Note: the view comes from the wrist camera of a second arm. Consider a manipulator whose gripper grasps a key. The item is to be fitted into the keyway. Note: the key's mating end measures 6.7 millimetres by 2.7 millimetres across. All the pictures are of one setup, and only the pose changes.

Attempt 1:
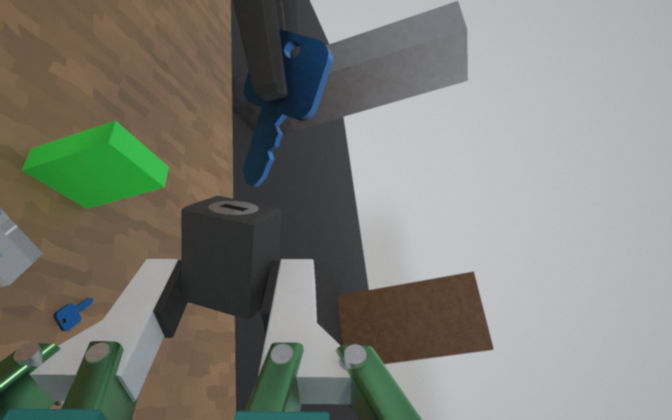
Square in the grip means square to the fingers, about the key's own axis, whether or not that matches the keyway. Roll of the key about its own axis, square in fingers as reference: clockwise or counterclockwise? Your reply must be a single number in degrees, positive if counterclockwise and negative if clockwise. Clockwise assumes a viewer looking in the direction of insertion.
0
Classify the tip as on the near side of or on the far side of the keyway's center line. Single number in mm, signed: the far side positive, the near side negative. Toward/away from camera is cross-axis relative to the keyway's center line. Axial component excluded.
-2

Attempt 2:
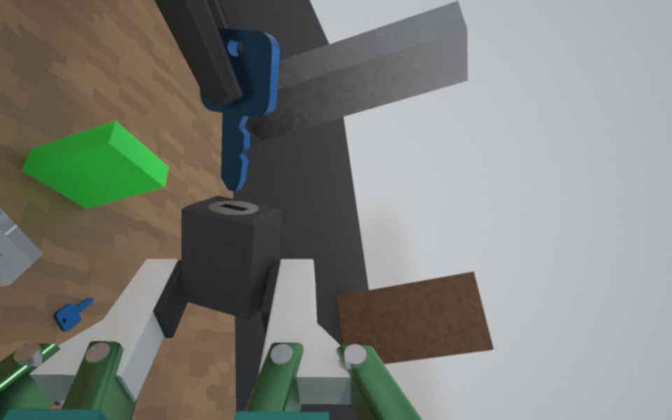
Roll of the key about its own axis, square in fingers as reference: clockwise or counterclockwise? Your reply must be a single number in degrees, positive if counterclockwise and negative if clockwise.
0
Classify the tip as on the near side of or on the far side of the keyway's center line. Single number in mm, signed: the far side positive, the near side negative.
0

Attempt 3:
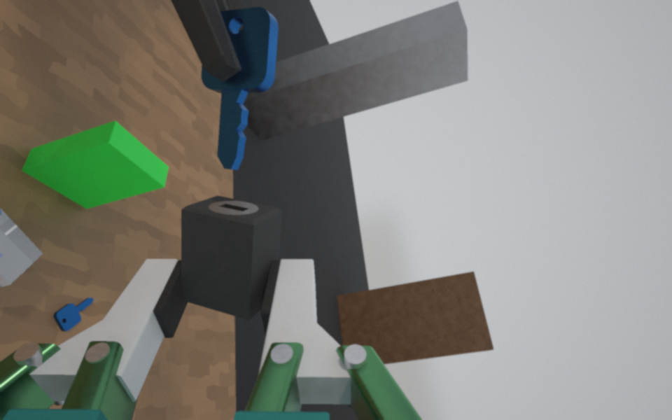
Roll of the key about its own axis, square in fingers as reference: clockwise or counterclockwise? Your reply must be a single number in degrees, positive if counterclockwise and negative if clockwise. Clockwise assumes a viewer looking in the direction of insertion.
0
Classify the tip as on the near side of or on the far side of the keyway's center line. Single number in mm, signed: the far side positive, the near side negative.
-3

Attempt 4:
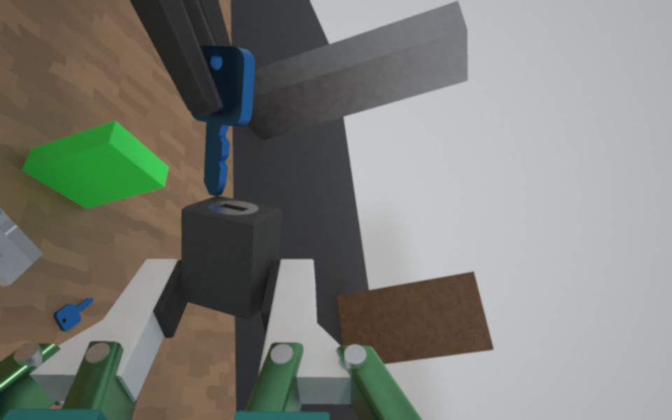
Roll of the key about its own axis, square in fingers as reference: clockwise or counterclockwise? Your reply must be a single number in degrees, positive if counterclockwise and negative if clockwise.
-13
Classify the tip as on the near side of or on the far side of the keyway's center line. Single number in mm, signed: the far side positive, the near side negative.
7

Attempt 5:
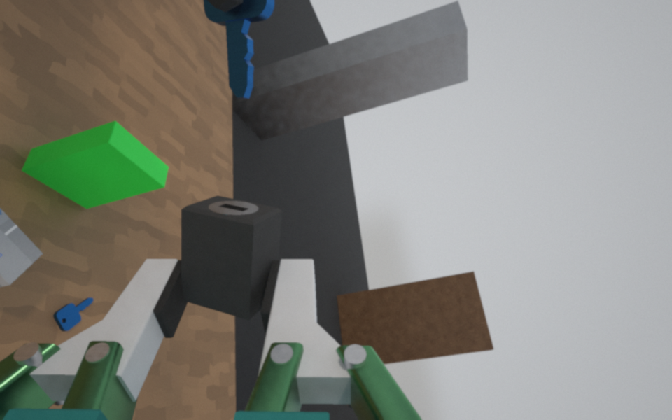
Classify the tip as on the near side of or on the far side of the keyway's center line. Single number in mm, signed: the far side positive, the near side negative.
10

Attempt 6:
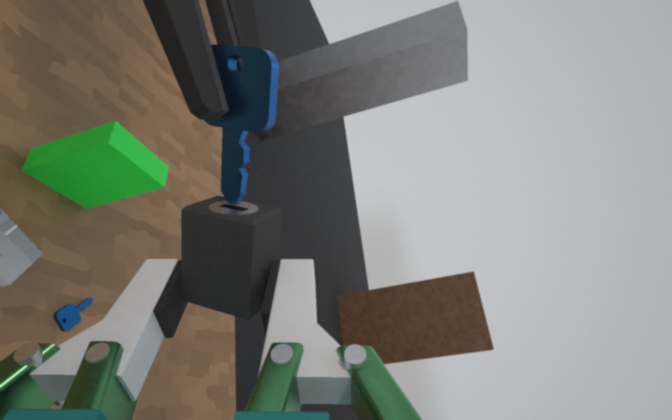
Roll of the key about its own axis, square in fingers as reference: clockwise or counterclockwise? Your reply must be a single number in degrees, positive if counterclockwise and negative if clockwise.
20
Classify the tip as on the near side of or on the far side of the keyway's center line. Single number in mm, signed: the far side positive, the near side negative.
0

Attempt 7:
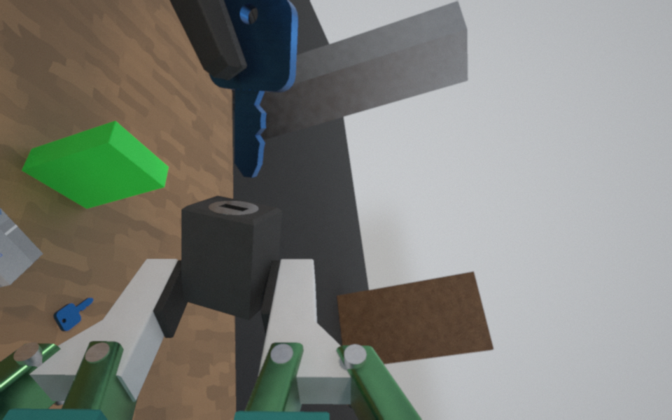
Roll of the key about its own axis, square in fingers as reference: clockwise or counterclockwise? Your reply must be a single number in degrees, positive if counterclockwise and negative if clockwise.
17
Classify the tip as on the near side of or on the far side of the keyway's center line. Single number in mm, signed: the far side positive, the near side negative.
-10
